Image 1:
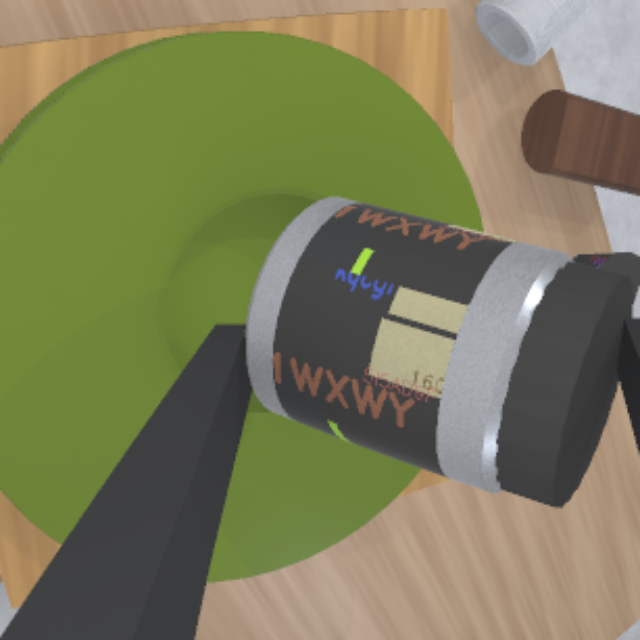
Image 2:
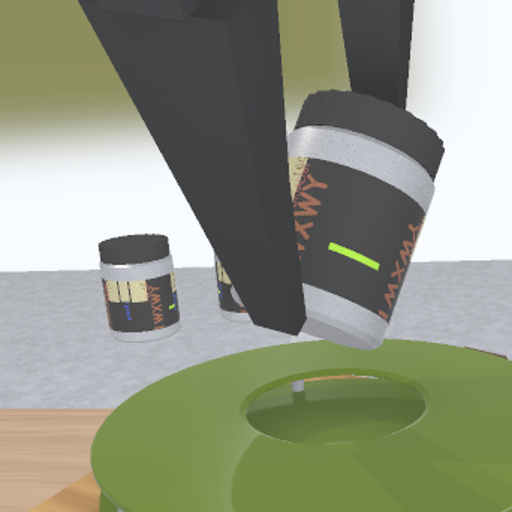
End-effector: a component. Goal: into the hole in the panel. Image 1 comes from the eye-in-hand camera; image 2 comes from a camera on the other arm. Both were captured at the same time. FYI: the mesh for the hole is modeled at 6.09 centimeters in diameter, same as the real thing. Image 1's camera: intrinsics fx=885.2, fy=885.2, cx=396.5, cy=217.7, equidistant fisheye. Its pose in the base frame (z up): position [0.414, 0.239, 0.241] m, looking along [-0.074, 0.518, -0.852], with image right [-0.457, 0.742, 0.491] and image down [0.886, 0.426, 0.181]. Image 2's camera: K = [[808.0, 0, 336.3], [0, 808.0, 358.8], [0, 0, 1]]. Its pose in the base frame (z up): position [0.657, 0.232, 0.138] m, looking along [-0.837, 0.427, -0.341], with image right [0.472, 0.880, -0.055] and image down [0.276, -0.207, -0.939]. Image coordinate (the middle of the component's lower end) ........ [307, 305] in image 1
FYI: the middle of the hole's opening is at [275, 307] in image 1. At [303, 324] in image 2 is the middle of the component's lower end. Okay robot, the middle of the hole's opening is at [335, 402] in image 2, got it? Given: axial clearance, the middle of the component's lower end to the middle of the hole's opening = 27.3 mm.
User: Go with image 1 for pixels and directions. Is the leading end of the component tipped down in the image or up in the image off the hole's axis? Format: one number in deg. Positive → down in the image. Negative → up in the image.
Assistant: -7
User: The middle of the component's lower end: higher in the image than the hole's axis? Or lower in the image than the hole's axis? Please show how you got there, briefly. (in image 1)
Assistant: Leading end at [307, 305], hole at [275, 307]
Gap along the axis ≈ 27.3 mm
Pushed straight in, it lands at [265, 277]
Its miss has a component of 32.1 px up in the image
Scale that way ≈ 3.64 px/mm
Offset = 32.1 / 3.64 = 8.8 mm
Answer: higher
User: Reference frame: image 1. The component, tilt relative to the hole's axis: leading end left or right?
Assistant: left
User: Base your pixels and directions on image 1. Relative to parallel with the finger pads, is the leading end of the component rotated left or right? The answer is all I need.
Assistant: left
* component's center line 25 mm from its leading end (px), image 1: [401, 334]
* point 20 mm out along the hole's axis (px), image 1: [306, 329]
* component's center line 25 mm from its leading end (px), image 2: [329, 254]
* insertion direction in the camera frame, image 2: [0.05, 0.94, 0.34]
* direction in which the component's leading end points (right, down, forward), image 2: [-0.33, 0.94, -0.09]
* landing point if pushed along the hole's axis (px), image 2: [309, 400]
